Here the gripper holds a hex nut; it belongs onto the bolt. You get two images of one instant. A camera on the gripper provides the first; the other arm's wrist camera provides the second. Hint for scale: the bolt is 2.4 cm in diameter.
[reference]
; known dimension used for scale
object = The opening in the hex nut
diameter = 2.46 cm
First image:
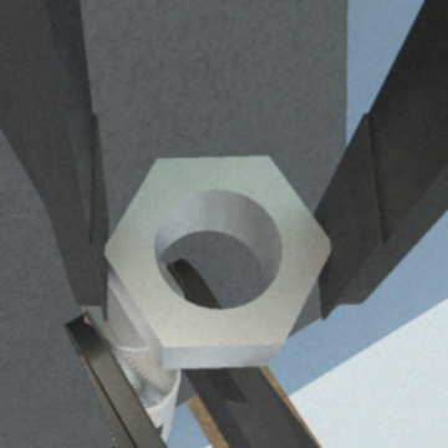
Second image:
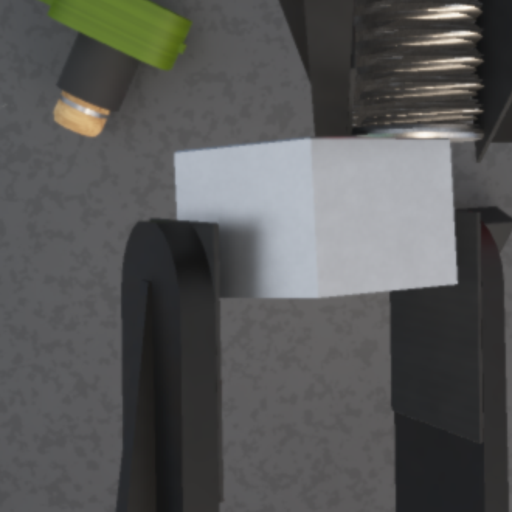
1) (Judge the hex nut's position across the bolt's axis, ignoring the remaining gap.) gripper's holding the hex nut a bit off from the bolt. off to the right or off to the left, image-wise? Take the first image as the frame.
to the right
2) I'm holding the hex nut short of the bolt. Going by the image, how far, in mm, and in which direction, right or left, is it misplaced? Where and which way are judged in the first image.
15.6 mm, right
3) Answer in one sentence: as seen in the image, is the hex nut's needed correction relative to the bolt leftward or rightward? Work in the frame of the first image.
Its needed correction is leftward.
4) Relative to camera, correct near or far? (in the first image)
Near
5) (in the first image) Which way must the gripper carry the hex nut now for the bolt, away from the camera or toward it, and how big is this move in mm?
Toward the camera, 5.6 mm.
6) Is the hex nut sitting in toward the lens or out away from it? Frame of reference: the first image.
out
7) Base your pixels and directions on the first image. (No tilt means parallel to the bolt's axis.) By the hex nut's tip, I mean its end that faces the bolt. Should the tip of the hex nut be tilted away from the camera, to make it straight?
No
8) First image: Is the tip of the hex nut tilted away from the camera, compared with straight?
Yes
